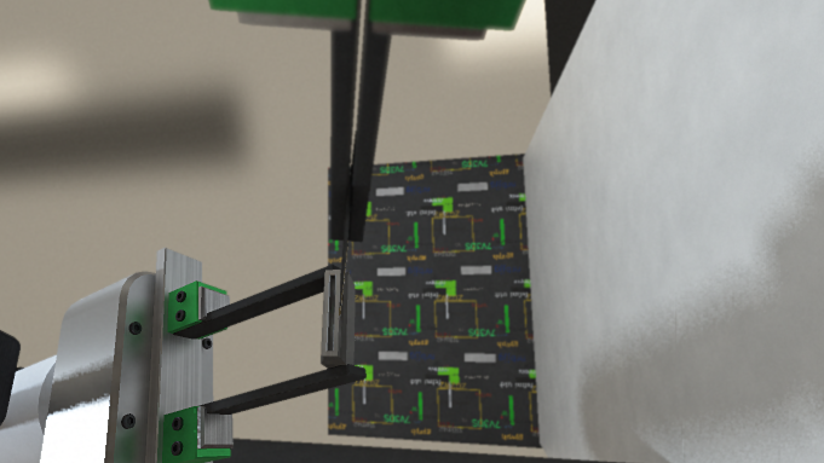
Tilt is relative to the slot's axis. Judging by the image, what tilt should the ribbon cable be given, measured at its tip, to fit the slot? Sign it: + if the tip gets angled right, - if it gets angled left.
11°

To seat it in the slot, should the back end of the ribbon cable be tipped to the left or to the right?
left

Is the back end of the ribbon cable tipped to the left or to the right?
right

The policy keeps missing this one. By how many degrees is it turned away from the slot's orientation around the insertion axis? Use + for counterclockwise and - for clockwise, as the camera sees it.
-4°

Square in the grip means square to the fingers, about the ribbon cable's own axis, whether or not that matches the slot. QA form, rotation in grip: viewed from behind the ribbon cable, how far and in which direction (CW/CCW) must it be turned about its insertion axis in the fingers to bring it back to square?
2° CCW

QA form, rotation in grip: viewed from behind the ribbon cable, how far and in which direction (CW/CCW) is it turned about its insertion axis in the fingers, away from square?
2° CW

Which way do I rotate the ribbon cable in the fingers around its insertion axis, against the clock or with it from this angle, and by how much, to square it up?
Against the clock, 2°

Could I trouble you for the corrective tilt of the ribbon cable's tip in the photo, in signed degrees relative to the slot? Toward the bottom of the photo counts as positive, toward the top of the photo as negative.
-5°

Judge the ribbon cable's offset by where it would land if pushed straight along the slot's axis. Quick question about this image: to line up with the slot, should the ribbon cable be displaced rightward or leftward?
It should be displaced leftward.

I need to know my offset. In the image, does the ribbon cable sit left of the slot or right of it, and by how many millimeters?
Right of it, 3.8 mm

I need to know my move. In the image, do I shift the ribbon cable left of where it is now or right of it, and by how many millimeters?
Left of it, 3.8 mm

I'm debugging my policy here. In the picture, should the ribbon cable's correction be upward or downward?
Downward
